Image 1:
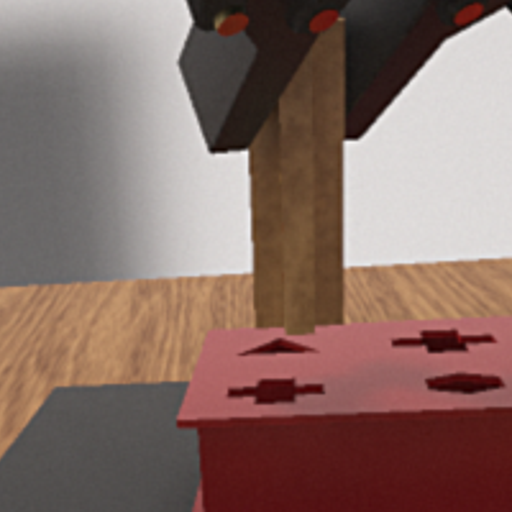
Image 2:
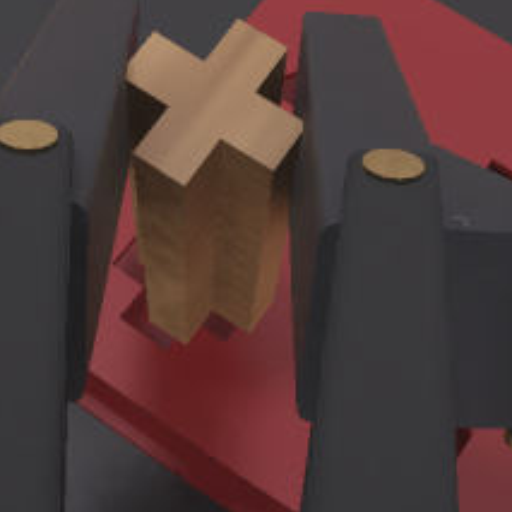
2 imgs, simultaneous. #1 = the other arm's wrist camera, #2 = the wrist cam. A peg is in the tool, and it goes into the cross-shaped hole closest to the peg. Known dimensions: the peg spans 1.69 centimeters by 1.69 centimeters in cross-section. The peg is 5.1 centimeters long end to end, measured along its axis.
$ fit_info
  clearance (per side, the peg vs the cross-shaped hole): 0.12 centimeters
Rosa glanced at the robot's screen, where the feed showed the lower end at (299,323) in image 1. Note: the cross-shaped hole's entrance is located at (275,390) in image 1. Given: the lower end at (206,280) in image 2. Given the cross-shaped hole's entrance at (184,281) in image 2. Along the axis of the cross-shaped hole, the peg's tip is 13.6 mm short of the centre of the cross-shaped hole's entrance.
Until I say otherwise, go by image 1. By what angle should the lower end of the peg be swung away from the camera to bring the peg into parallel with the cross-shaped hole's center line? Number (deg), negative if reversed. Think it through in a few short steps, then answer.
If it were straight, the peg would be seen about 79° from end-on
It's seen about 76° from end-on
Its rear end leans 79 - 76 = 3° closer to the camera, so its lower end points farther from the camera
Answer: -3
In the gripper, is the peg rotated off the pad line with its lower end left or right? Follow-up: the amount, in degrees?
1° right
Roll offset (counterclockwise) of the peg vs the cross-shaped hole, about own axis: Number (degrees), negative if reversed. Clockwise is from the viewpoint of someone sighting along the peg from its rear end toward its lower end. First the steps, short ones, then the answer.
Across its lower end, its midline runs from (254,325) to (343,321)
Matched to the cross-shaped hole, that would run from (254,324) to (343,321)
So it's rolled about 2° counterclockwise
Answer: 2
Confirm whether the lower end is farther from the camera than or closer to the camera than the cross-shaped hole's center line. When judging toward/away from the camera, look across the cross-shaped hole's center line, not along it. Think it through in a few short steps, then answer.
Image 1: lower end at (299,323), cross-shaped hole at (275,390)
Image 2: lower end at (206,280), cross-shaped hole at (184,281)
Let g be the gap along the axis, d the offset away from image 1's camera, and s the offset to the right in image 1
s ≈ 5.0 mm
In image 1 it looks 12.5 mm out along the axis: 0.97 g + 0.25 d = 12.5
In image 2 it looks 0.3 mm out along the axis: 0.37 g + 0.79 d - 0.5 s = 0.3
Solving: g = 13.6 mm, d = -2.8 mm
Answer: closer
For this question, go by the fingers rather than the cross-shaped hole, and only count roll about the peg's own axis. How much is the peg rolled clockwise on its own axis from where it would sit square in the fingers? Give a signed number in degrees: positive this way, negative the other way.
30
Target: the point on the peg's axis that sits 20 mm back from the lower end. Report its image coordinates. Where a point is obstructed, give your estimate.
(296,213)
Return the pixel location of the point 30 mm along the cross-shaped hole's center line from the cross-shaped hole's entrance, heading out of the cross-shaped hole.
(269,233)
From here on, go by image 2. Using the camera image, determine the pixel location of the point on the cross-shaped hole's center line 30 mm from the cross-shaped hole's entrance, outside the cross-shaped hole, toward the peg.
(189,188)
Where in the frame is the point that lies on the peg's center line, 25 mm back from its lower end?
(208,207)
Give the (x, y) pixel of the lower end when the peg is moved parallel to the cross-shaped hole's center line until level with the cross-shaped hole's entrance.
(202,316)
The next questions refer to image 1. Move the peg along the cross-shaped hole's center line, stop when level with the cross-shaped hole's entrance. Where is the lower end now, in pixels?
(301,393)
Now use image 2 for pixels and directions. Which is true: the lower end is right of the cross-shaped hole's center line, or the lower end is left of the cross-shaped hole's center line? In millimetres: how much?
2.8 mm right
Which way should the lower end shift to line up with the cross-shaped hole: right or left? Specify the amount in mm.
2.8 mm left
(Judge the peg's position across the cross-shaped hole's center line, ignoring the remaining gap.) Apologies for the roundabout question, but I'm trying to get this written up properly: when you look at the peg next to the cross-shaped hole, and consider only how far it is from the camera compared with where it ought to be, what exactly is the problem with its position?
It's too close to the camera
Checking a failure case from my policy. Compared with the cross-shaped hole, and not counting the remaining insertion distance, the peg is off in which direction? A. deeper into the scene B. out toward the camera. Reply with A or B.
B
